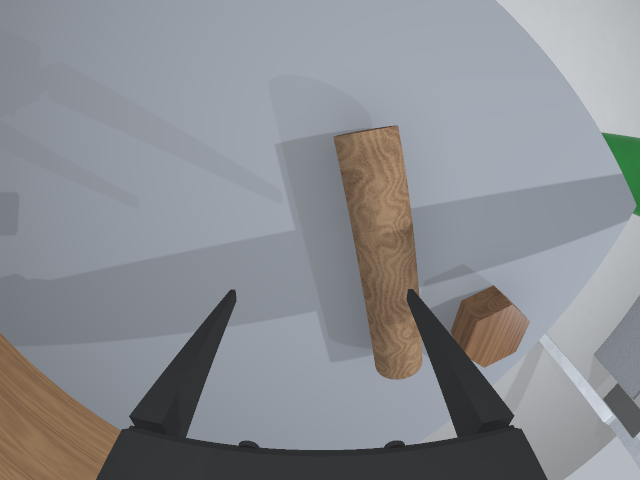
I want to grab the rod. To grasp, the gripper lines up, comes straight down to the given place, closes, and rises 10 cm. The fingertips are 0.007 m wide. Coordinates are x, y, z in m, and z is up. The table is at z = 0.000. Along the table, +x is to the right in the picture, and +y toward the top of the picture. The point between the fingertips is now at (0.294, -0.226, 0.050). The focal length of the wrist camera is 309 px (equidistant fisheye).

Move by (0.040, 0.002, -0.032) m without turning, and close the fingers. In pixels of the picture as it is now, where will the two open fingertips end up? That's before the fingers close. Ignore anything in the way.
(315, 264) and (454, 263)

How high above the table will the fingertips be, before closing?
0.018 m

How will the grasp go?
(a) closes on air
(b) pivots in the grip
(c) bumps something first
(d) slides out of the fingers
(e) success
e
